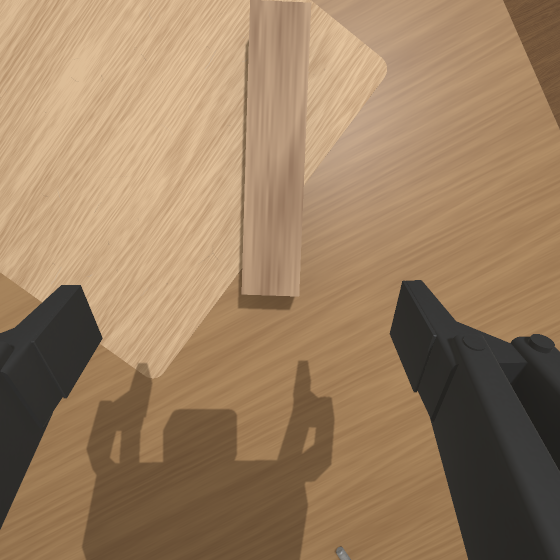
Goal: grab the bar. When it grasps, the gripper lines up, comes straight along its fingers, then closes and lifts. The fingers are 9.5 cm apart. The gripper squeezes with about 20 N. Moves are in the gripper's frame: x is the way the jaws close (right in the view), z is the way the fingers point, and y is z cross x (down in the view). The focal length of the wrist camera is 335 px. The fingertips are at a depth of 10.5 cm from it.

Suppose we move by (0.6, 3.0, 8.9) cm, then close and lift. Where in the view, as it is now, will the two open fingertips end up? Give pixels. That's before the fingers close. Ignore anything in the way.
(186, 254) and (349, 252)

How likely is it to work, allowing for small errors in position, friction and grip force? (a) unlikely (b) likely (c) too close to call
c

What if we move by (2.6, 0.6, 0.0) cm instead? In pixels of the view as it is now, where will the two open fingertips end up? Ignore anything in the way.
(178, 325) and (470, 321)
